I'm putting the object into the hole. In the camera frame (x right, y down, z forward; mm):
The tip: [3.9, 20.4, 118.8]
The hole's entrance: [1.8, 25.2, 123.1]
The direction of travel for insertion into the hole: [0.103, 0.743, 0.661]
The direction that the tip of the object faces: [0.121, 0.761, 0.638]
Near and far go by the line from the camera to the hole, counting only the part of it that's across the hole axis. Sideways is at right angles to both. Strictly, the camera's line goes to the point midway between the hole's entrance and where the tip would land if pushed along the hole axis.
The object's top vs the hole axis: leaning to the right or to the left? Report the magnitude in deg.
1° left
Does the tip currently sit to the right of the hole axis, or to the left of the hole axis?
Right
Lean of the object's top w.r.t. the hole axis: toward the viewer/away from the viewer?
Away
